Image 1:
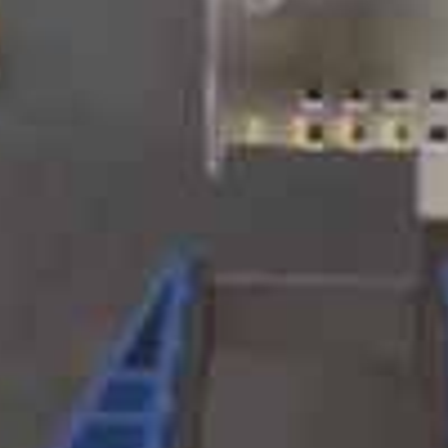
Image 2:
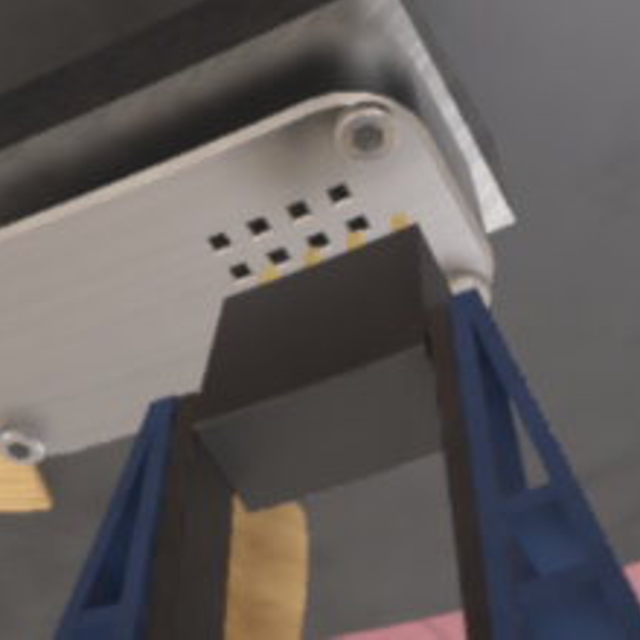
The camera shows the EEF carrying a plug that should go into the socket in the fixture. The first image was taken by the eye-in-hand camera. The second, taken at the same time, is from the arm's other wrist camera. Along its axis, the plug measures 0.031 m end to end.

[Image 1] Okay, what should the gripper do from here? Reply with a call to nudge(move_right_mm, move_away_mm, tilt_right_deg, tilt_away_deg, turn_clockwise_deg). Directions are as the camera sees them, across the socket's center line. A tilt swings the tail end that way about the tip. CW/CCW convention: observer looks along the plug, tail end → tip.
nudge(6.5, 0.9, 1, -11, -1)
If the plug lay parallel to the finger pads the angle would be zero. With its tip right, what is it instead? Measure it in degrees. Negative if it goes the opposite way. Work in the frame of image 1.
1
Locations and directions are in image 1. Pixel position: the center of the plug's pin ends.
(322, 141)
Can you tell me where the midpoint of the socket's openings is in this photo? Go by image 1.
(376, 116)
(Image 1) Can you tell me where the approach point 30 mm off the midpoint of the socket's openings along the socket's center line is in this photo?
(383, 236)
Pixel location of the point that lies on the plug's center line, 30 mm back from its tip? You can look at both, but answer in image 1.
(315, 315)
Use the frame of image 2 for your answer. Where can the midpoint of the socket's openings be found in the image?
(288, 235)
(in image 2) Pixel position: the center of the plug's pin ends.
(344, 265)
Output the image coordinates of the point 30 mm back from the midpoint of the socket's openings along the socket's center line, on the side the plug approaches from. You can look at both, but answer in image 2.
(285, 426)
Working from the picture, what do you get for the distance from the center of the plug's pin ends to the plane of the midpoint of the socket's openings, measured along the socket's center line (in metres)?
0.008 m
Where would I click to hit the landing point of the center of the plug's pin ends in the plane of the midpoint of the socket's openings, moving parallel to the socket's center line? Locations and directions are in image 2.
(341, 219)
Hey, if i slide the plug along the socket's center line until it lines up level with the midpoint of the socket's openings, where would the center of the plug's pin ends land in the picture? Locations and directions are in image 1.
(322, 111)
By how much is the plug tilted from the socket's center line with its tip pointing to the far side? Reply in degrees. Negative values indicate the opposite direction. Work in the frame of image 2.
11
